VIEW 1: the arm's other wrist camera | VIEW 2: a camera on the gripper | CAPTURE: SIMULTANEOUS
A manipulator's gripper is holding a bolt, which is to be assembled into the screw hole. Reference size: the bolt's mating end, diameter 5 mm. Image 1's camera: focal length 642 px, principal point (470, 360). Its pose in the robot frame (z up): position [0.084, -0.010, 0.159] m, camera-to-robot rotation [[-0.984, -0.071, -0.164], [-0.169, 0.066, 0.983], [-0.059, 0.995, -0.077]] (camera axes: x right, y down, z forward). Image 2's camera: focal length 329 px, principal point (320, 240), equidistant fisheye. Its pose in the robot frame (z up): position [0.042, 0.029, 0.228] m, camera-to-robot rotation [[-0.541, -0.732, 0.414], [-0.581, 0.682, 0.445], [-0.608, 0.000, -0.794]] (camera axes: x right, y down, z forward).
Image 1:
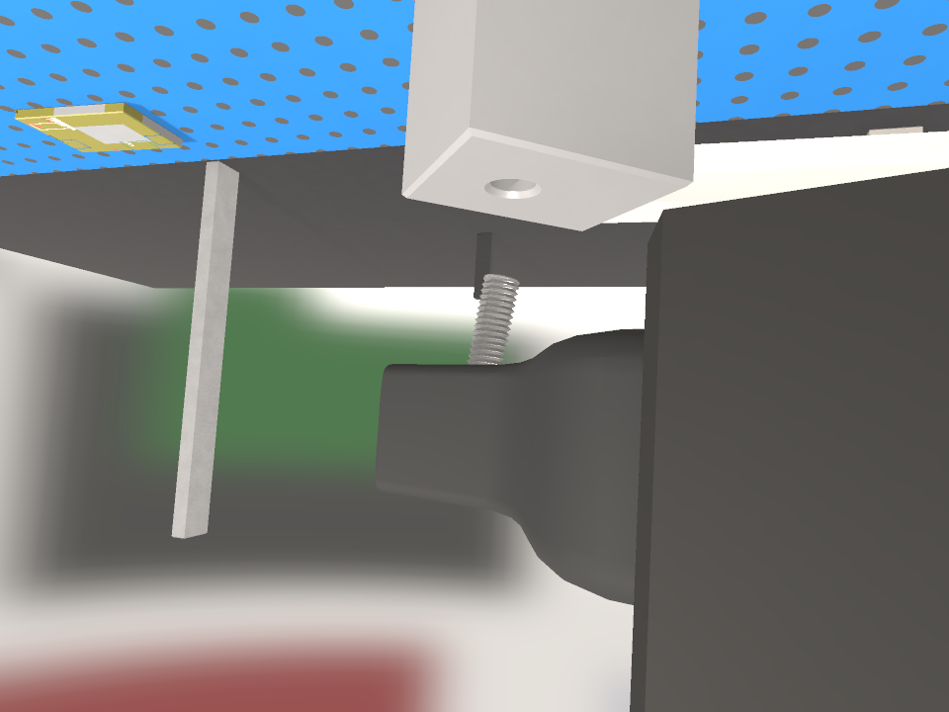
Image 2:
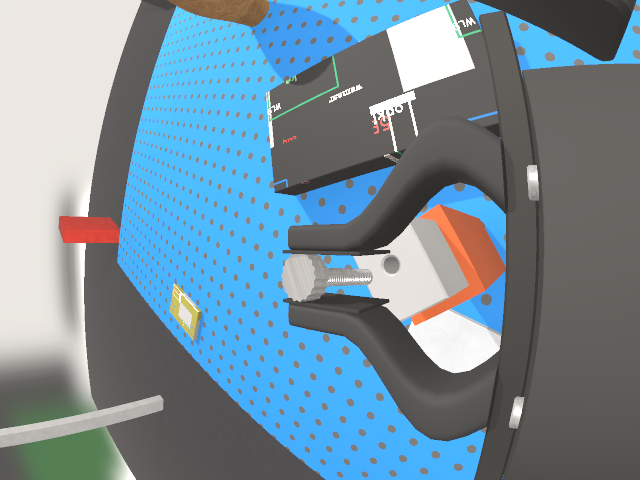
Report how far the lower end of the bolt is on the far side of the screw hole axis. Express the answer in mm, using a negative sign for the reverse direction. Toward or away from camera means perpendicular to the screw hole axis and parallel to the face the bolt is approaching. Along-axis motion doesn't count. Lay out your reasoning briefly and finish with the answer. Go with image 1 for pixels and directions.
Image 1: tip at (502, 278), screw hole at (512, 189)
Image 2: tip at (366, 277), screw hole at (390, 265)
Let g be the gap along the axis, d the offset away from image 1's camera, and s the offset to the right in image 1
s ≈ -0.7 mm
In image 1 it looks 11.5 mm out along the axis: 0.94 g + 0.33 d = 11.5
In image 2 it looks 2.3 mm across the axis (down is positive): 0.71 d + 0.71 s = 2.3
Solving: g = 10.9 mm, d = 3.9 mm
Answer: 3.9
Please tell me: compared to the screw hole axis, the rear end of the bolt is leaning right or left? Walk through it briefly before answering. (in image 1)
Tip at (502, 278)
10 mm back along its center line: (487, 352)
If it were straight, that would be at (497, 353)
The difference has a component of 10.8 px left
At about 7.6 px/mm, that's 10.8 / 7.6 = 1.4 mm
Its rear end leans asin(1.4 / 10) = 8° that way, so its tip points right
Answer: left
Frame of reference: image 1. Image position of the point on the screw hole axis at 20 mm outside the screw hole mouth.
(504, 344)
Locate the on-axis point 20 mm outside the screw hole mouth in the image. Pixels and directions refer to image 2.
(359, 270)
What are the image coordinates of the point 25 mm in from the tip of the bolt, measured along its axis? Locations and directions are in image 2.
(306, 276)
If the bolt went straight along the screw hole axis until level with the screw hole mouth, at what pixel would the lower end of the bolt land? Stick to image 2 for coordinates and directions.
(382, 273)
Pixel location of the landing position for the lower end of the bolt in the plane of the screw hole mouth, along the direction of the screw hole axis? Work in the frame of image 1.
(506, 199)
